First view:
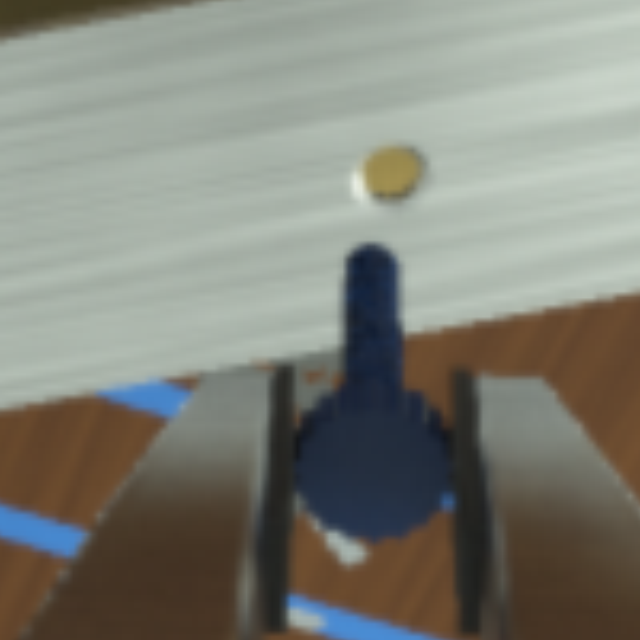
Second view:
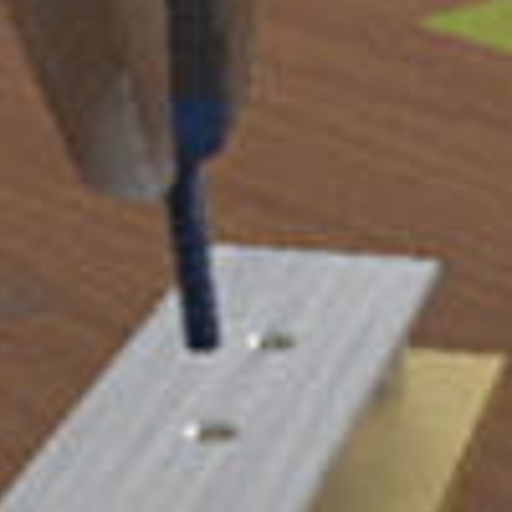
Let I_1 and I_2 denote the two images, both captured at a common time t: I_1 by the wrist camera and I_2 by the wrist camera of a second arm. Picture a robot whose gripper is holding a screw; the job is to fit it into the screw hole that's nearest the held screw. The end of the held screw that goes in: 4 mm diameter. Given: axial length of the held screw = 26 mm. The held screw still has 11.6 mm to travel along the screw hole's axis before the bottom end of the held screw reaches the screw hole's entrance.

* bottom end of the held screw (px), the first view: [371, 266]
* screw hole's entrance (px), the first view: [392, 179]
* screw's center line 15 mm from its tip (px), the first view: [372, 377]
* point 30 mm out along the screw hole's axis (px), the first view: [447, 388]
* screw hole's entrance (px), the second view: [213, 430]
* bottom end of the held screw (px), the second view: [203, 345]
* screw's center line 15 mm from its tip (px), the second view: [186, 218]
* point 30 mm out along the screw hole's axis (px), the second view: [194, 169]
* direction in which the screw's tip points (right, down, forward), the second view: [0.07, 0.86, 0.51]
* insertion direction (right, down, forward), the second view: [0.03, 0.91, 0.42]
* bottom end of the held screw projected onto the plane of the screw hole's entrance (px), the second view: [211, 443]
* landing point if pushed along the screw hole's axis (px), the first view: [355, 194]
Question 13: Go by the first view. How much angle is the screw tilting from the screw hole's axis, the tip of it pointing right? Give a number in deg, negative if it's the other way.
6
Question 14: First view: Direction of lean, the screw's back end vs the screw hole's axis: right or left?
left
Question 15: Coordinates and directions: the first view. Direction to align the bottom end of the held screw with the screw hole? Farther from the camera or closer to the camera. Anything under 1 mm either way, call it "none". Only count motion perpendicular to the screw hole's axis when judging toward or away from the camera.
none
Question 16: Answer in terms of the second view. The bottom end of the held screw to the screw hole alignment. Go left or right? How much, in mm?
0.4 mm right
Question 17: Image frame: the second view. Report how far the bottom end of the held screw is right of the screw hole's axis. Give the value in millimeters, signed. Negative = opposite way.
-0.4
